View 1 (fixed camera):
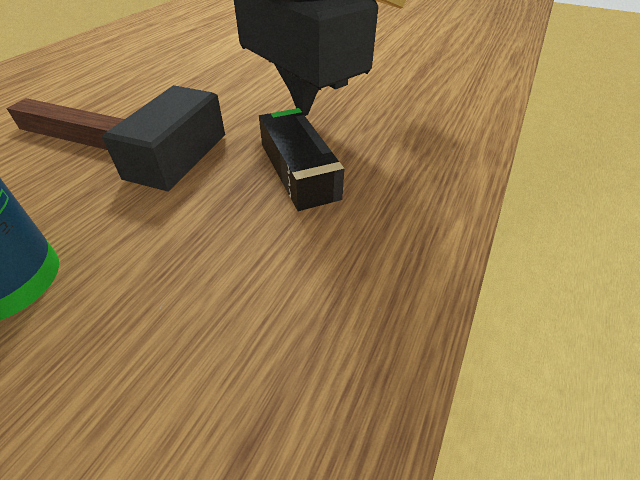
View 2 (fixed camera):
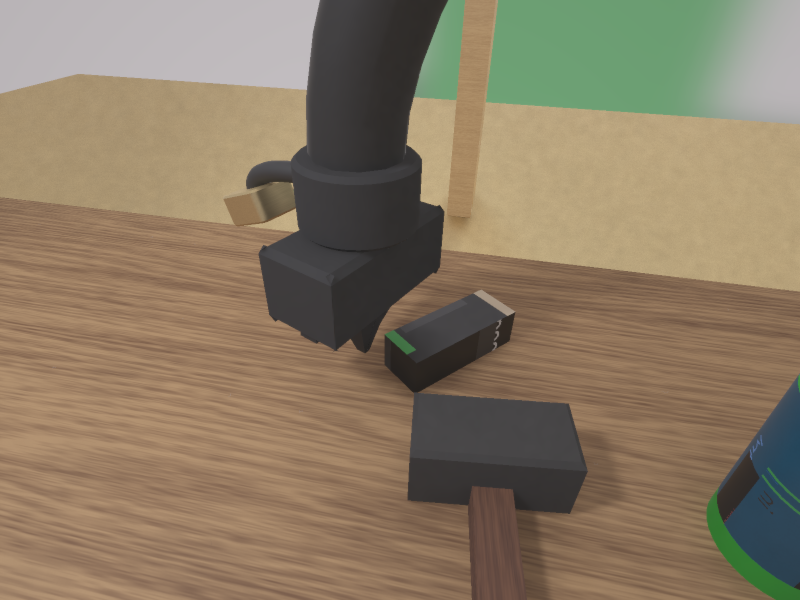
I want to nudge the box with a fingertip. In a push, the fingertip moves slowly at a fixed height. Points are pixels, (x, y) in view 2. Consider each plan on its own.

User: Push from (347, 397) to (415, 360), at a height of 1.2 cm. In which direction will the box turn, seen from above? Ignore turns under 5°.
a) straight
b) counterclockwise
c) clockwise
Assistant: a

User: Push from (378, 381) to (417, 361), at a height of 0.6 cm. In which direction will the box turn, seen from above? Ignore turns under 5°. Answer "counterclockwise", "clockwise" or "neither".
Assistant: neither

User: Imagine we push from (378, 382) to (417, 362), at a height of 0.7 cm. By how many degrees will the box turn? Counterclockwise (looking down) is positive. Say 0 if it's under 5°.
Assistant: 0

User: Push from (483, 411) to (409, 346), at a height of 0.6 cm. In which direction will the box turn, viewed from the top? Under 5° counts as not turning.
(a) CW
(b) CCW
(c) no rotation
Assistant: a

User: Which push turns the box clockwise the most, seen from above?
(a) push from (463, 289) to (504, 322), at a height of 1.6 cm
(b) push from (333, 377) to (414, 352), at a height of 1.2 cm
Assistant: (a)

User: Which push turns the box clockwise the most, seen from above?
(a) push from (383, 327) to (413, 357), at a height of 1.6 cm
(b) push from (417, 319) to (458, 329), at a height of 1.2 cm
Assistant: (b)

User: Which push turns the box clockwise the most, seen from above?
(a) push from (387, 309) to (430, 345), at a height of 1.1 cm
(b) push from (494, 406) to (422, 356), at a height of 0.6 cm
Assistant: (b)
